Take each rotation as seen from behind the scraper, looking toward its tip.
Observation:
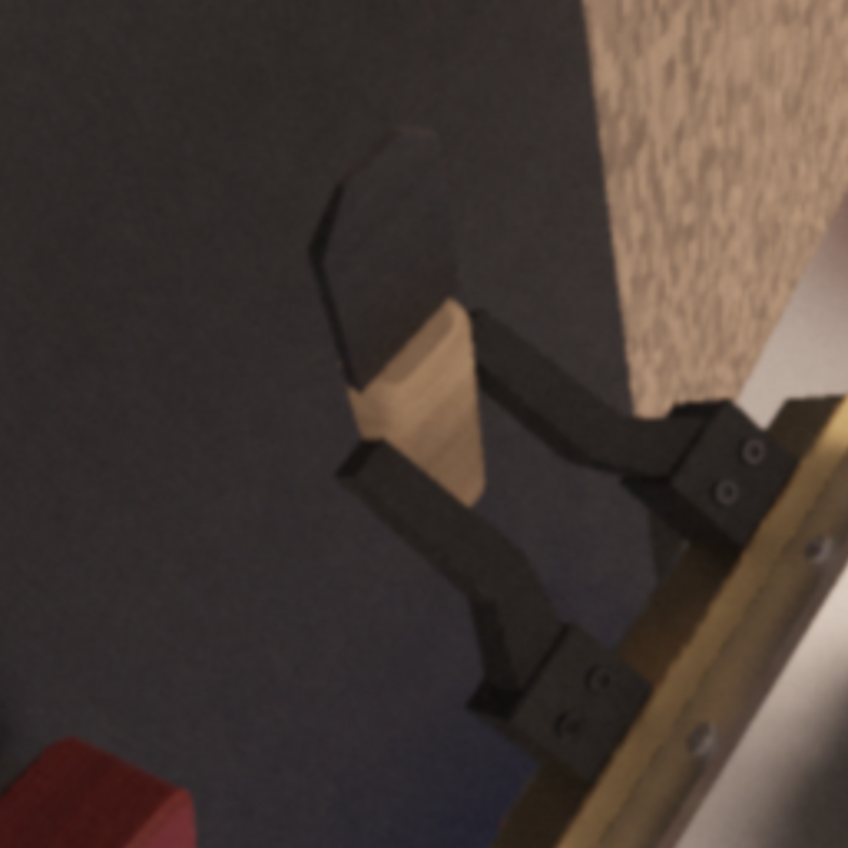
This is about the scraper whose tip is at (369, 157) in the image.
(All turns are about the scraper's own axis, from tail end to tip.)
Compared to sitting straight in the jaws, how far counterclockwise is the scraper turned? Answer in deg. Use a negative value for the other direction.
4.7
